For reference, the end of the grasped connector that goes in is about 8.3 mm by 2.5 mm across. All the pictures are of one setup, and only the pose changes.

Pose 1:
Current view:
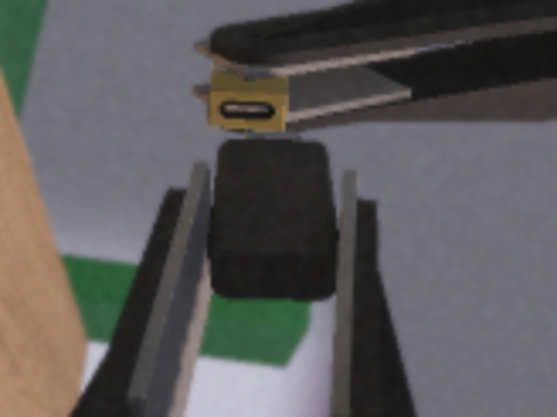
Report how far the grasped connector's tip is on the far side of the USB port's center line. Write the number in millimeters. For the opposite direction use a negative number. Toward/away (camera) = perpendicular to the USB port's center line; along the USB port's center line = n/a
-4
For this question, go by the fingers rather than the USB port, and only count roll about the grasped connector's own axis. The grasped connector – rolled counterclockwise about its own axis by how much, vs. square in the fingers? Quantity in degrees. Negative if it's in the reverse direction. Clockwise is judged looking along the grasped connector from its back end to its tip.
-0.1
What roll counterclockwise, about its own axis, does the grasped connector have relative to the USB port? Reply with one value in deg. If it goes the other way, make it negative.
2.4

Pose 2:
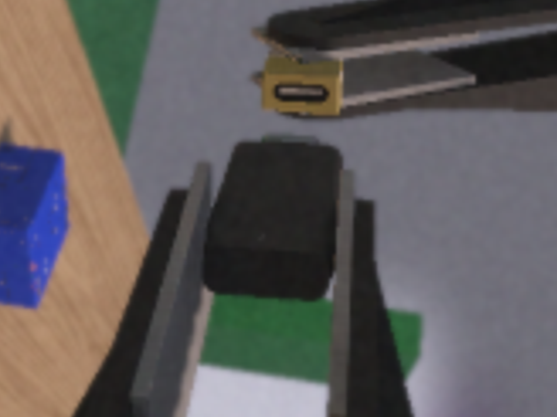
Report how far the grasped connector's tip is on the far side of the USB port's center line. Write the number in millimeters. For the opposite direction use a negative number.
0
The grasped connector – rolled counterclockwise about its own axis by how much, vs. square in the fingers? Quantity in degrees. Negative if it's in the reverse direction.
0.0
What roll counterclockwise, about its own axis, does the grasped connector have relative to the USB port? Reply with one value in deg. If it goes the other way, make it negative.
0.0

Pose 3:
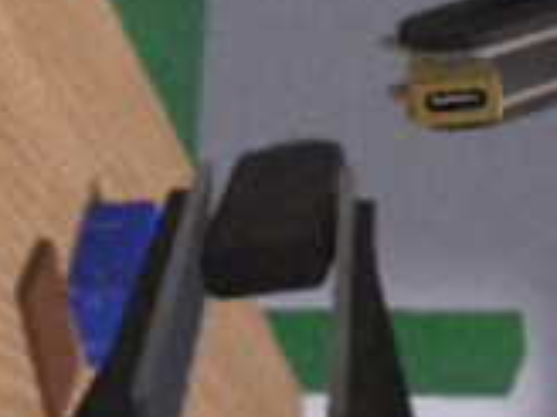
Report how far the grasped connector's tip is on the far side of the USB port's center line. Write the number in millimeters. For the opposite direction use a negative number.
4
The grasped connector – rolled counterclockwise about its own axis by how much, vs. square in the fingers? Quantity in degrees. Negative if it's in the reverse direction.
12.9
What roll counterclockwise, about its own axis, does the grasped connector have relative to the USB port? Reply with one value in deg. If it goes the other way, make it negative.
3.7

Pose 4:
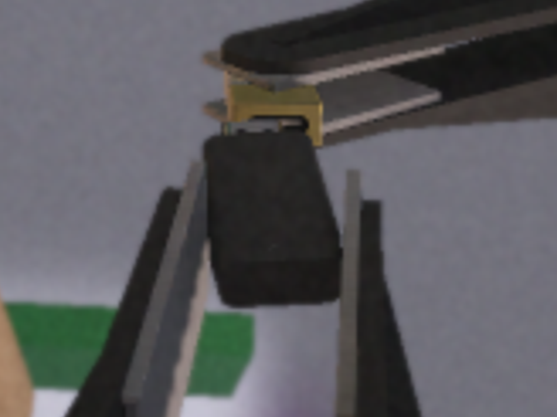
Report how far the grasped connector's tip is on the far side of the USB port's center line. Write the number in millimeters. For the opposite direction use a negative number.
-1
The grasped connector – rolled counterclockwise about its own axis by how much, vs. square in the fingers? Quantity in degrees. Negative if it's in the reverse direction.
0.5
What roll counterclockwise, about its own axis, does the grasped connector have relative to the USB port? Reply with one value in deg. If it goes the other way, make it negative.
1.5

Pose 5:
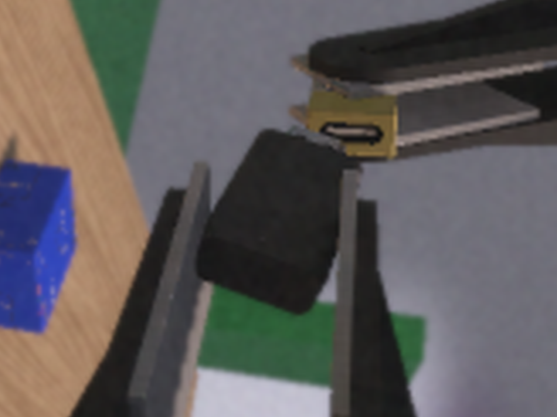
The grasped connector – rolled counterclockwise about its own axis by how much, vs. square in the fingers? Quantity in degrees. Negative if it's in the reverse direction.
-13.8
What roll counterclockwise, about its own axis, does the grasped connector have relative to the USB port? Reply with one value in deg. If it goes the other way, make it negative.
-13.9

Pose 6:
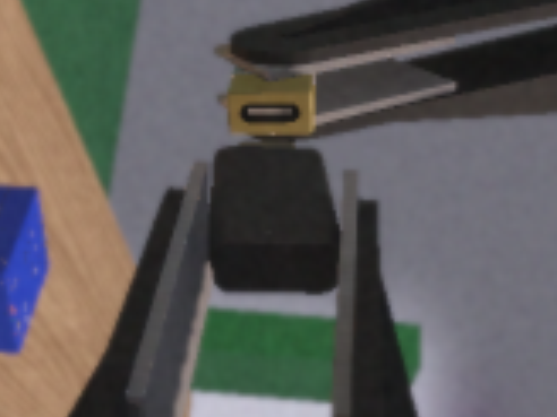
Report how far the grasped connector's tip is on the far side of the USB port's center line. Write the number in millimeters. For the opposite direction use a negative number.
2
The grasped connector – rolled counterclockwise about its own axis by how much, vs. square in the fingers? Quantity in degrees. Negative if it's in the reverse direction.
0.2
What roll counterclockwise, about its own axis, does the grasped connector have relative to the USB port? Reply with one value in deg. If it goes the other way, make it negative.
-3.3

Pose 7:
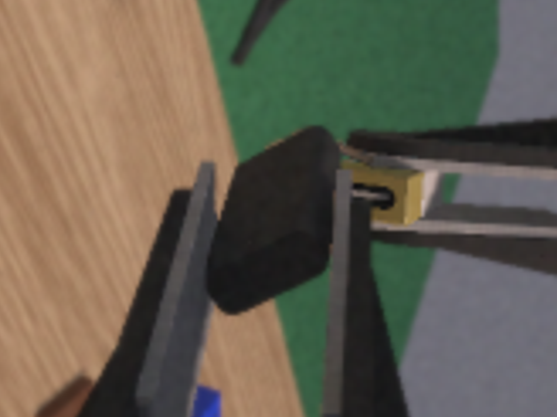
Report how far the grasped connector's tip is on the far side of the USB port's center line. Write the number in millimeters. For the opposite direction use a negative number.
8
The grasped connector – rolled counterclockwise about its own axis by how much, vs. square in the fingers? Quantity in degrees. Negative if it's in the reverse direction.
31.8
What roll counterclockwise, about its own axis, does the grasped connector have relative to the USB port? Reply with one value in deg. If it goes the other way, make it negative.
31.8

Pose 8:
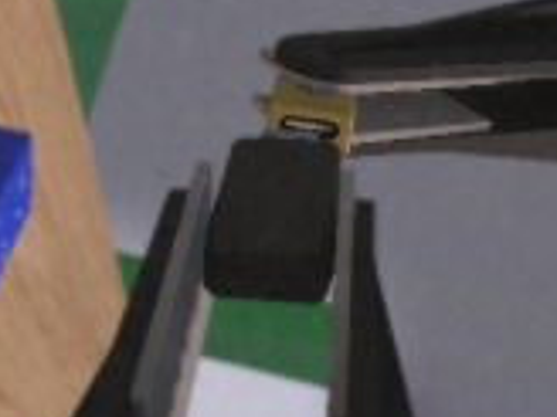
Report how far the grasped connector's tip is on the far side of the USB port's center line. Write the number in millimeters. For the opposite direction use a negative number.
-2
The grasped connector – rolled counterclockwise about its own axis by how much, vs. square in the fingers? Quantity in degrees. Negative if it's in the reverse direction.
0.0
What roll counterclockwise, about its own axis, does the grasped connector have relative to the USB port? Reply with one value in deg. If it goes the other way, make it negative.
5.8
